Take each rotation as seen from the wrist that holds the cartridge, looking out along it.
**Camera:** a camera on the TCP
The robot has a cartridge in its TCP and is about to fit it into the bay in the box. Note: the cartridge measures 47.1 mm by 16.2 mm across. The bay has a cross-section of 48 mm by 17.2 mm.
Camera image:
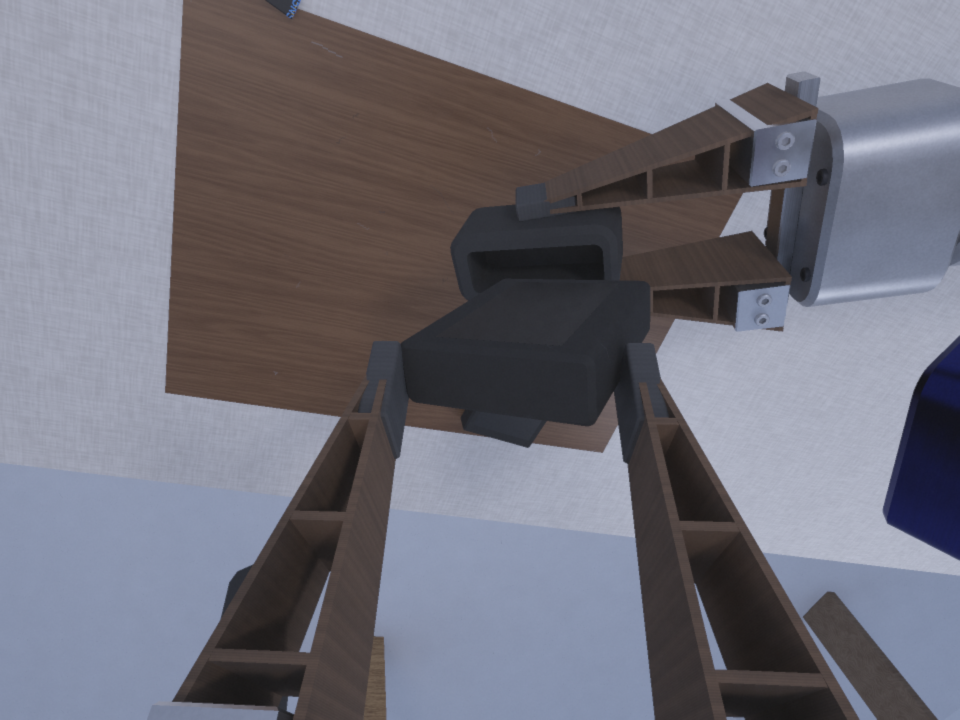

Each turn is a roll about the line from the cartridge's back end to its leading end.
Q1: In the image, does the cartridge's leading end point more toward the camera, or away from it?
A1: away

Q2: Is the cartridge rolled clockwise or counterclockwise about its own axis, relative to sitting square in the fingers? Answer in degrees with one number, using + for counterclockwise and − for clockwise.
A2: 6
